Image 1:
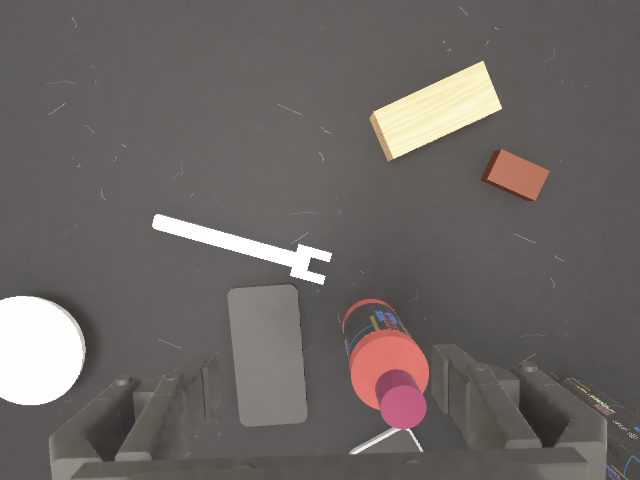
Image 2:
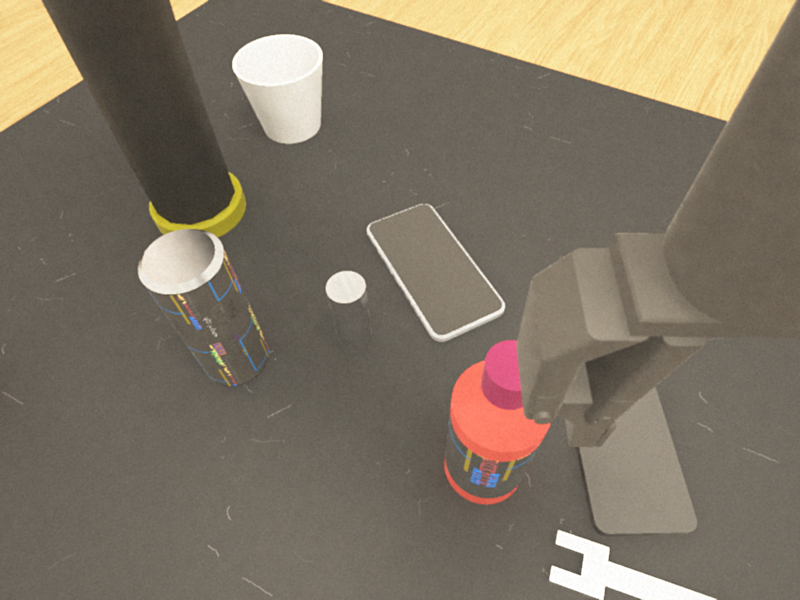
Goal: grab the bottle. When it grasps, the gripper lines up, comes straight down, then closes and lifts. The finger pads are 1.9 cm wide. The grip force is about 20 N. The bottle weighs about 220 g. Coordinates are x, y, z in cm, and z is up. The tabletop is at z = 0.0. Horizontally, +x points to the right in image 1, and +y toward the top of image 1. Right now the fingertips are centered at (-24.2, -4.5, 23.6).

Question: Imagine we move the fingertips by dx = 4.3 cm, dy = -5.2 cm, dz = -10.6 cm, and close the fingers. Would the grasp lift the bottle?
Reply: Yes

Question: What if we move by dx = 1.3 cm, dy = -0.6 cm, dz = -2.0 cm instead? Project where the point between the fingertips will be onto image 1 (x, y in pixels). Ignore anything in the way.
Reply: (354, 365)

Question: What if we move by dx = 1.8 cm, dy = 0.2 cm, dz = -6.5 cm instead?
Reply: (357, 316)

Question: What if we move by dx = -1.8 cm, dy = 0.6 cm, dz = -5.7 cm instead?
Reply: (289, 314)

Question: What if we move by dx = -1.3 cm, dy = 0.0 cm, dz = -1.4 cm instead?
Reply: (292, 358)
